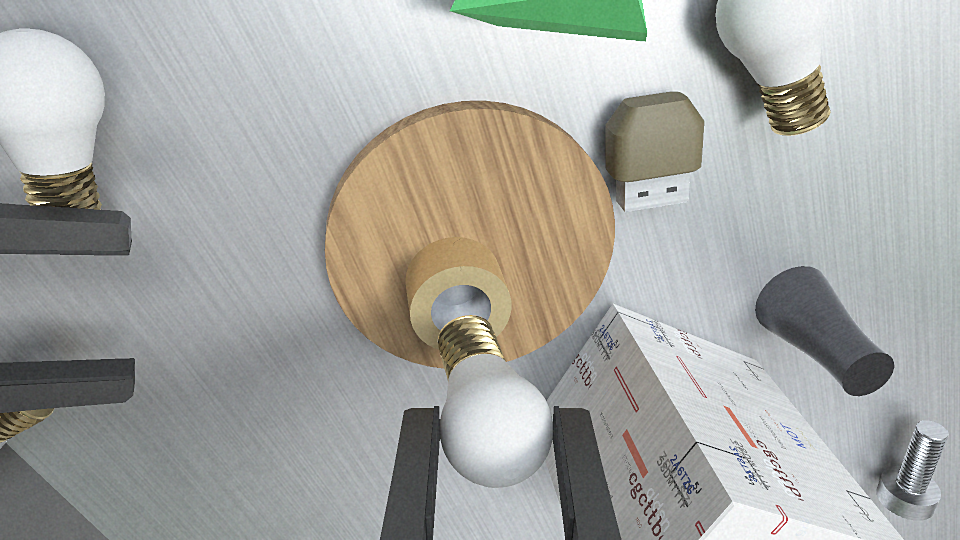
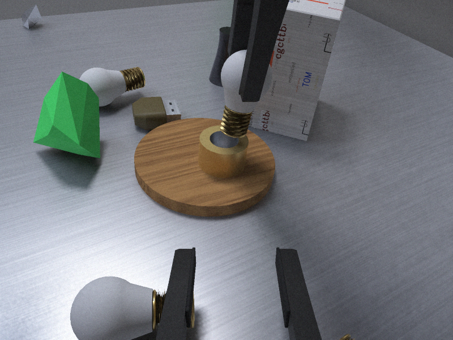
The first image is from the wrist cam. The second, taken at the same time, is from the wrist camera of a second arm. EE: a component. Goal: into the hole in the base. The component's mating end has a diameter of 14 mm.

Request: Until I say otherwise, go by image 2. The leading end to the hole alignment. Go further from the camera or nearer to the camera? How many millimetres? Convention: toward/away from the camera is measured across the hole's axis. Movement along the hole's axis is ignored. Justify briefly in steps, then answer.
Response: Image 2: leading end at (233, 131), hole at (224, 139)
Image 1: leading end at (464, 335), hole at (461, 310)
Let g be the gap along the axis, d the offset away from image 2's camera, and s the offset to the right in image 2
s ≈ 4.0 mm
In image 2 it looks 4.4 mm out along the axis: 0.81 g + 0.58 d - 0.01 s = 4.4
In image 1 it looks -0.7 mm across the axis (right is positive): 0.9 d - 0.44 s = -0.7
Solving: g = 4.6 mm, d = 1.2 mm
So: 1.2 mm nearer
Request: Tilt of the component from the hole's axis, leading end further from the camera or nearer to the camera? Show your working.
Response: If it were straight, the component would be seen about 56° from end-on
It's seen about 62° from end-on
Its tail end leans 62 - 56 = 6° further from the camera, so its leading end points nearer to the camera
So: Nearer
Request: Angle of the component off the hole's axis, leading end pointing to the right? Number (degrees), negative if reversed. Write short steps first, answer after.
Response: Leading end at (233, 131)
10 mm back along its center line: (237, 113)
If it were straight, that would be at (235, 114)
The difference has a component of 2.0 px to the right
At about 2.07 px/mm, that's 2.0 / 2.07 = 1.0 mm
Its tail end leans asin(1.0 / 10) = 6° that way, so its leading end points to the left
So: -6
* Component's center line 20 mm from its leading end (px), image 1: (485, 396)
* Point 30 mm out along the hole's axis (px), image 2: (230, 85)
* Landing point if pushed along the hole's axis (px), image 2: (232, 138)
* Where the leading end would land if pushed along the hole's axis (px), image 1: (462, 325)
